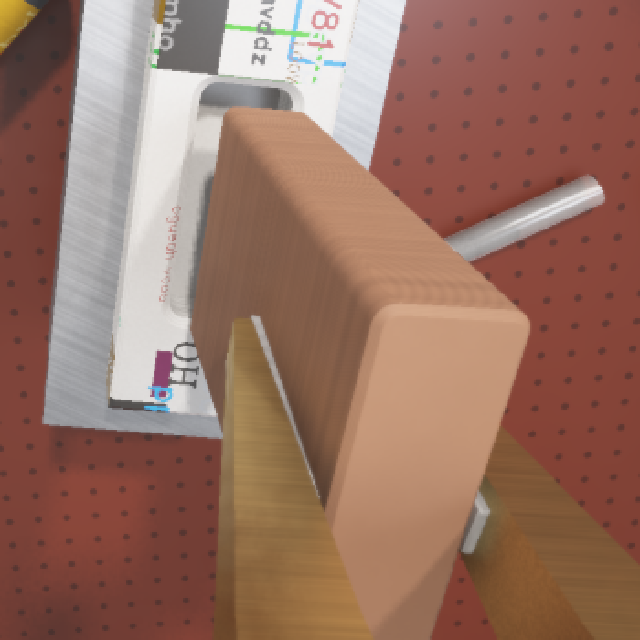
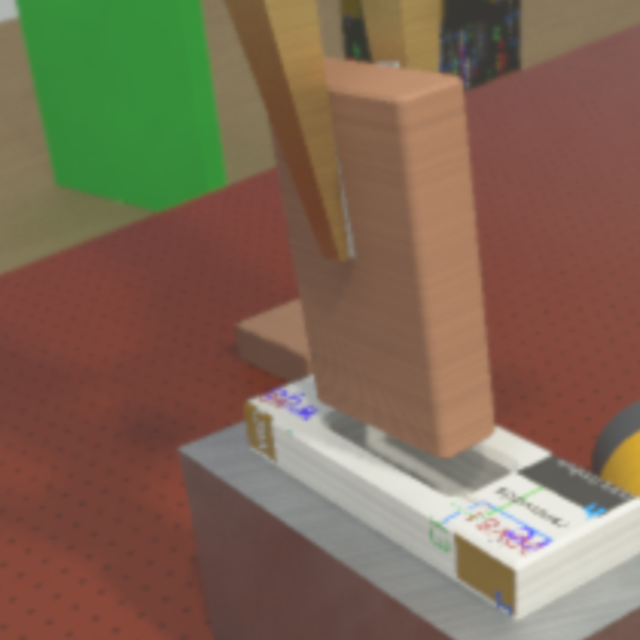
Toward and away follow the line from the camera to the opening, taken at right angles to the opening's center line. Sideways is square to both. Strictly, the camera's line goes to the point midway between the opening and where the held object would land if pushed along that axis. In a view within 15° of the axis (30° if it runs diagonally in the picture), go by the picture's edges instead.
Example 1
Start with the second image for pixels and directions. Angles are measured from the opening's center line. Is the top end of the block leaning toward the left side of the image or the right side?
Left side
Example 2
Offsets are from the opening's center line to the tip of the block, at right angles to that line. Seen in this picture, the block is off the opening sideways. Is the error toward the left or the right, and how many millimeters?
Toward the left, 2.7 mm
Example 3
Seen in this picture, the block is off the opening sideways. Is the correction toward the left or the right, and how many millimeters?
Toward the right, 2.7 mm
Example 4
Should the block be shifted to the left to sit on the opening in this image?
No
